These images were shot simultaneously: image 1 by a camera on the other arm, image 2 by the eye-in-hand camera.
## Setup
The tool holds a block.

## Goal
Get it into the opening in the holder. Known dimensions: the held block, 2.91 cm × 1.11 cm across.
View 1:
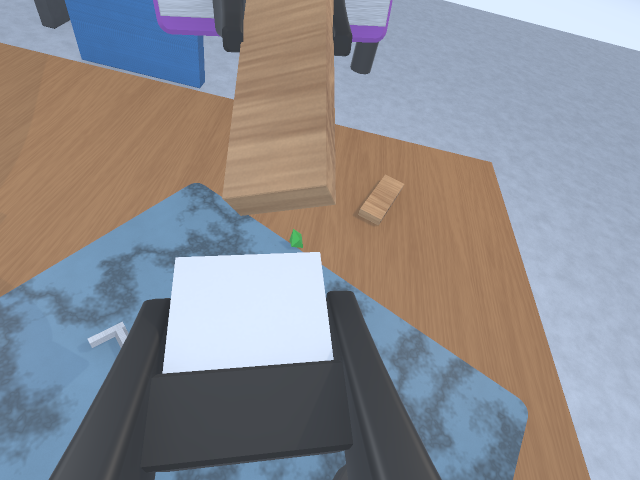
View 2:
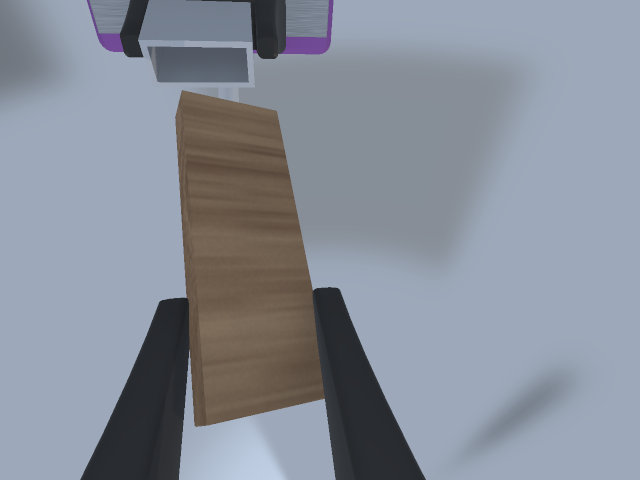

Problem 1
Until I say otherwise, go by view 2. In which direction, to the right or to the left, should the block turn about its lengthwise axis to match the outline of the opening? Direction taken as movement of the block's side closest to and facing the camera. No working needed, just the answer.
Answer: Left

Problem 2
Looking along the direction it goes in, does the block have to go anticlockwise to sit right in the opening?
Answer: Yes

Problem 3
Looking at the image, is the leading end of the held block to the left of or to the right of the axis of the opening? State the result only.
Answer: Right

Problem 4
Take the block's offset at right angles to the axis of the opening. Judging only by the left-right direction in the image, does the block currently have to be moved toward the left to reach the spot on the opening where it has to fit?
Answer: Yes

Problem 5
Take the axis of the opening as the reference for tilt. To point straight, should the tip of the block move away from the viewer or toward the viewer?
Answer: away

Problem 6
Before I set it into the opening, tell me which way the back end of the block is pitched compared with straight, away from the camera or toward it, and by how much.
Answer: Away from the camera by 9°

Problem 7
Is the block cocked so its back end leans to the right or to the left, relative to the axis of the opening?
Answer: Right

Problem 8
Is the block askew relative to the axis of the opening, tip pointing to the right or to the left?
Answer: Left

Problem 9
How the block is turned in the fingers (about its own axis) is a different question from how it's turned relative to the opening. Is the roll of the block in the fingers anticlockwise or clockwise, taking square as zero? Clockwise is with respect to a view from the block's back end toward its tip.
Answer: Clockwise

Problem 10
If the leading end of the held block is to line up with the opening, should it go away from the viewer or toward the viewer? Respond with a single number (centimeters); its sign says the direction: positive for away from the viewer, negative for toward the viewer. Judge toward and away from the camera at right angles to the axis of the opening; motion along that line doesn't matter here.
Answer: -0.3

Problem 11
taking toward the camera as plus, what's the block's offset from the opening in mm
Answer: -3 mm

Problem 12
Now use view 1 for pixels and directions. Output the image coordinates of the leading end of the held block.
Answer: [279, 202]

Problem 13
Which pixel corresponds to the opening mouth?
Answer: [251, 269]

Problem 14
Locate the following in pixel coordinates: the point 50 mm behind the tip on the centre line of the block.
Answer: [286, 65]

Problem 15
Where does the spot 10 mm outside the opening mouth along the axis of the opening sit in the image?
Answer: [250, 236]

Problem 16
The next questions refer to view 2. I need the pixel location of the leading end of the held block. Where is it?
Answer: [227, 113]

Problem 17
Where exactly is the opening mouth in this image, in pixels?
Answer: [200, 65]

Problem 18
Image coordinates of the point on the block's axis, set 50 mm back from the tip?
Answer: [247, 262]

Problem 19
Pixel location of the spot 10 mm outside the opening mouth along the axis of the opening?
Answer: [199, 83]

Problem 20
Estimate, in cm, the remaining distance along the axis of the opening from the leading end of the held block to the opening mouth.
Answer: 1.8 cm

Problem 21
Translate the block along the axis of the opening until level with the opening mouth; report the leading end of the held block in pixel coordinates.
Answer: [227, 79]

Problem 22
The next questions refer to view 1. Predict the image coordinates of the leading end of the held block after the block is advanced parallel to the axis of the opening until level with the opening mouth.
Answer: [283, 259]

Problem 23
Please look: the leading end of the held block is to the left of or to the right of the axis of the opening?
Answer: Right

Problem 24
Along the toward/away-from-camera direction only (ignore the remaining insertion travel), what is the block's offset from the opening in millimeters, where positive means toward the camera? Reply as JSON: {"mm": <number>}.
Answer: {"mm": 5}

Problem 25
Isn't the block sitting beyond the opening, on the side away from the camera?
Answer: No
